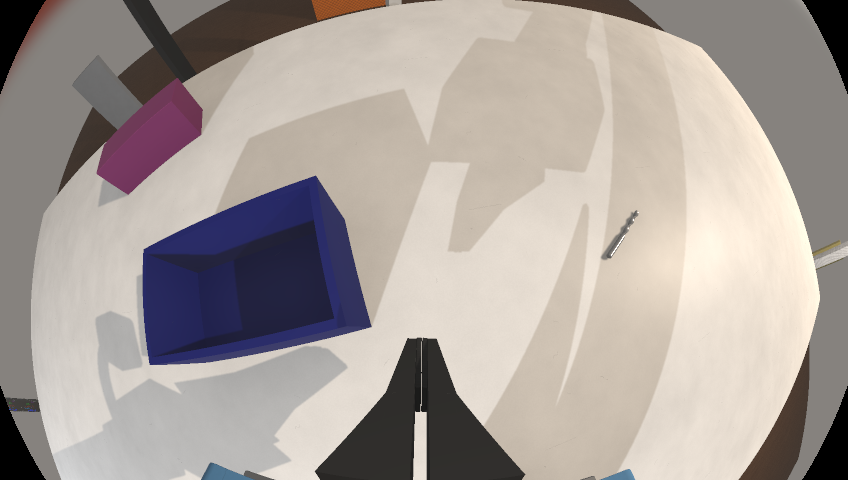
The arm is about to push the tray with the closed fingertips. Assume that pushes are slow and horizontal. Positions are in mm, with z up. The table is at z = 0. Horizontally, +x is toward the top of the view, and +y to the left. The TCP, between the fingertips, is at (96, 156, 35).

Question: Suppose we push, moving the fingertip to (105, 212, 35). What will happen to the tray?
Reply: It slides, and turns counterclockwise by about 10° (seen from above).

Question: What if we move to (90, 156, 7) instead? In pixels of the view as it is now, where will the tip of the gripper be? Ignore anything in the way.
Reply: (421, 358)

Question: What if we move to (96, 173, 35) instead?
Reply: (382, 349)

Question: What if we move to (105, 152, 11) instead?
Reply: (429, 330)

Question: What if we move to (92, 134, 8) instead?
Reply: (463, 353)

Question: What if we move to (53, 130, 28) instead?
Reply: (478, 434)

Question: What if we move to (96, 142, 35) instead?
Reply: (452, 350)

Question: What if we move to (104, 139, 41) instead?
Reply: (462, 333)

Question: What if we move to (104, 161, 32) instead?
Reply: (409, 332)
